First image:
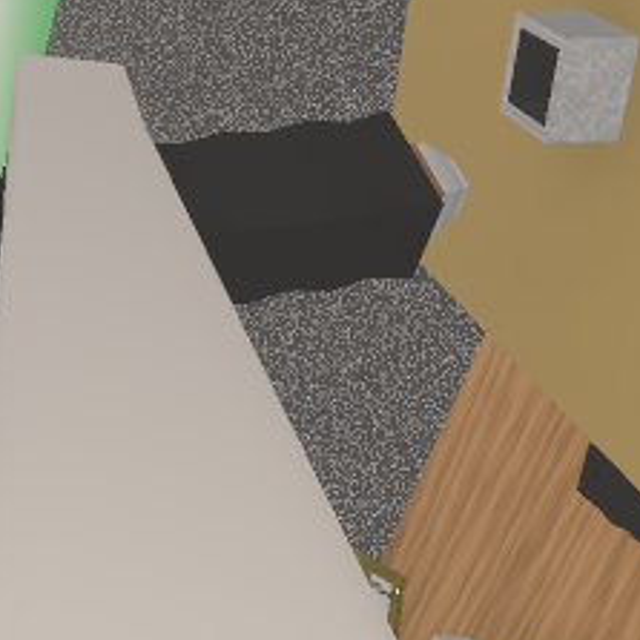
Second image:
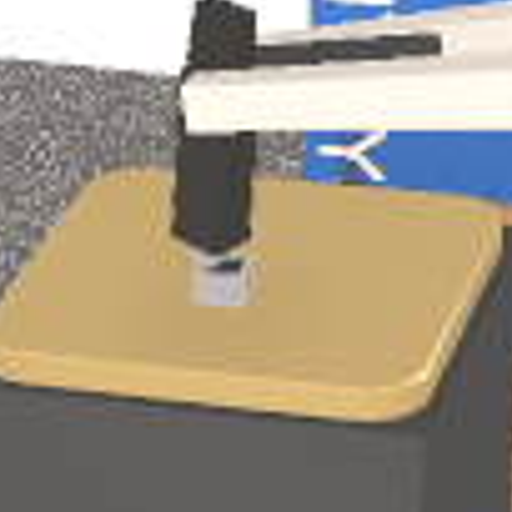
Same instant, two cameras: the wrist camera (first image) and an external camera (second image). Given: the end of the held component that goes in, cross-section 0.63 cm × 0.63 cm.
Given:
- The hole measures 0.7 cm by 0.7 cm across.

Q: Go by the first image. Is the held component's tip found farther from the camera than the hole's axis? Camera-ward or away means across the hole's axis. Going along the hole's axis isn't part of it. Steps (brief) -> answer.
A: The first image: tip at [455, 186], hole at [532, 76]
The second image: tip at [208, 262], hole at [223, 265]
Let g be the gap along the axis, d the offset away from the first image's camera, and s the offset downward in the first image
s ≈ 9.8 mm
In the first image it looks 6.5 mm out along the axis: 0.88 g + 0.48 d - 0.02 s = 6.5
In the second image it looks -2.9 mm across the axis (right is positive): -1.0 d + 0.08 s = -2.9
Solving: g = 5.6 mm, d = 3.7 mm
Answer: Yes
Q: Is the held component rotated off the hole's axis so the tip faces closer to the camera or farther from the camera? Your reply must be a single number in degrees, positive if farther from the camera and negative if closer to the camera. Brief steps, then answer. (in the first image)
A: If it were straight, the held component would be seen about 64° from end-on
It's seen about 61° from end-on
Its back end leans 64 - 61 = 3° closer to the camera, so its tip points farther from the camera
Answer: +3
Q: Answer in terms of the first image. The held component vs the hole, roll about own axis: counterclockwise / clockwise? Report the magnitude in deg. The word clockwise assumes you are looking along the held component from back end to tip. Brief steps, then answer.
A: Across its tip, its midline runs from [447, 173] to [464, 199]
Matched to the hole, that would run from [446, 179] to [465, 193]
So it's rolled about 25° clockwise
Answer: 25° clockwise
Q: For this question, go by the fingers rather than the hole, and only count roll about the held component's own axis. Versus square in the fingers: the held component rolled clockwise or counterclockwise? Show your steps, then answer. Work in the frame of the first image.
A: Across its tip, its midline runs from [447, 173] to [464, 199]
Square in the fingers, that would run from [446, 179] to [465, 193]
So it's rolled about 23° clockwise
Answer: Clockwise
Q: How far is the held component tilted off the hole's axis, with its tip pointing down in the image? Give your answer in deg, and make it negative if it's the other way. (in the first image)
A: -6
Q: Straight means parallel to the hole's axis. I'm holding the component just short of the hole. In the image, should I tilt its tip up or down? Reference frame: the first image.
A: Down
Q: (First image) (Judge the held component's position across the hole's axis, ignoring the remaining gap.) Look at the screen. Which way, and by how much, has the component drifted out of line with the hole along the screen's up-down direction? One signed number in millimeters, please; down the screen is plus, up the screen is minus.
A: +9.8 mm
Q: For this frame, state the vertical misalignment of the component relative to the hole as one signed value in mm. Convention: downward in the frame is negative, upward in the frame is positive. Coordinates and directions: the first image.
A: -9.8 mm
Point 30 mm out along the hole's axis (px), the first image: [210, 82]
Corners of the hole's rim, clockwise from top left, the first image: [521, 28], [558, 49], [544, 125], [508, 101]
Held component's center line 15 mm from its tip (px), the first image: [305, 207]
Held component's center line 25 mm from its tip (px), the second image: [216, 148]
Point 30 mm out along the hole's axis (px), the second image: [221, 124]
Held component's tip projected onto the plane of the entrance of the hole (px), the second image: [209, 288]
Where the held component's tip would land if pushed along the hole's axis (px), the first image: [512, 184]
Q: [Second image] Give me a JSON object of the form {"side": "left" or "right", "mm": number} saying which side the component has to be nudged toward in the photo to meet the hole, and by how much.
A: {"side": "right", "mm": 2.9}
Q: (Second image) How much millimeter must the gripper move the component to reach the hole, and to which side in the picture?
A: 2.9 mm to the right
